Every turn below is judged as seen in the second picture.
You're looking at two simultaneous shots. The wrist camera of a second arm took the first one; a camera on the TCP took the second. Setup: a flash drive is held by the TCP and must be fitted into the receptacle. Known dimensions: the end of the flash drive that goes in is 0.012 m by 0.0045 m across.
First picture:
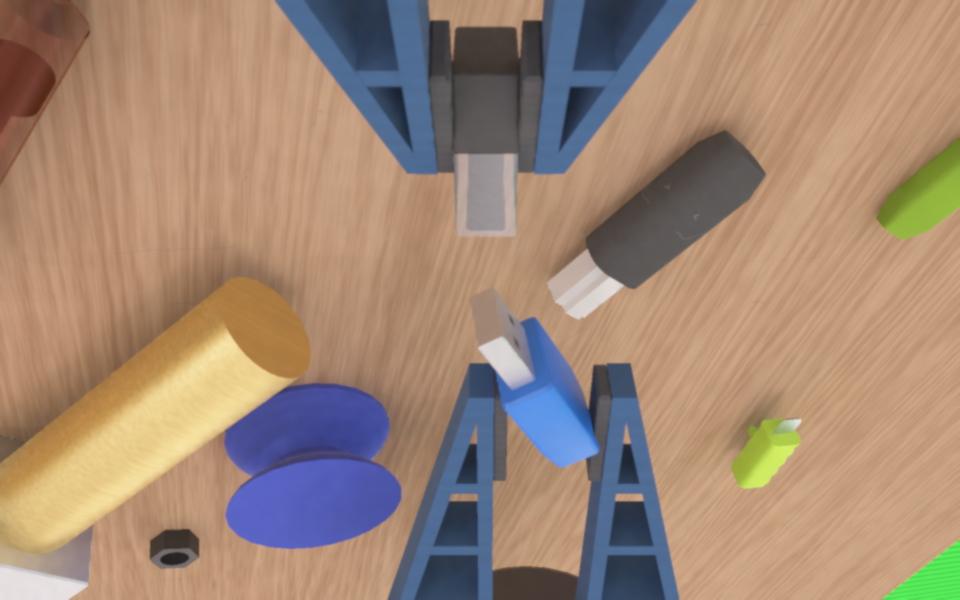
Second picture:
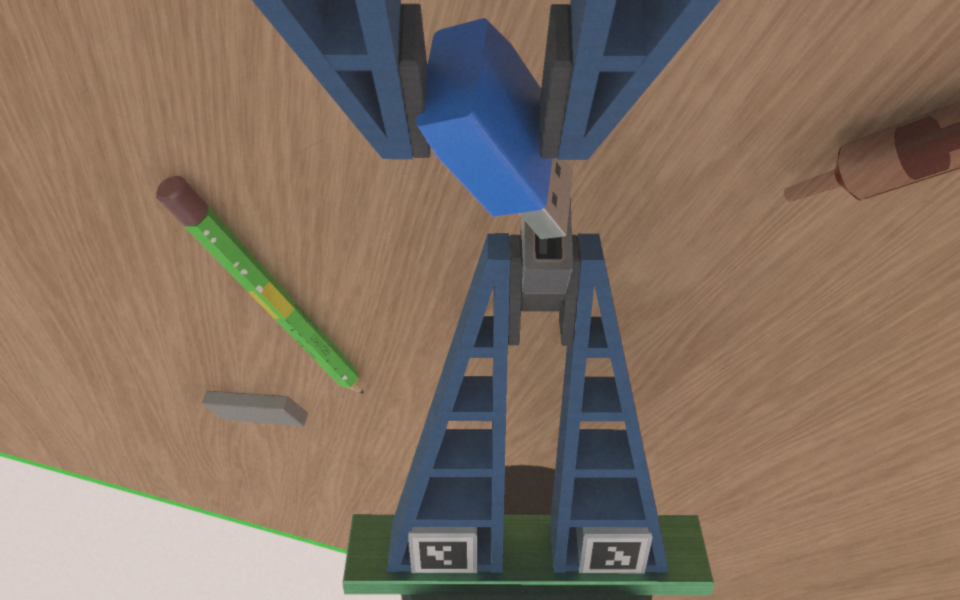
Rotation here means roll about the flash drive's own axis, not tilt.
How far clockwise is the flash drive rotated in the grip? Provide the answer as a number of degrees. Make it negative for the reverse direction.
8
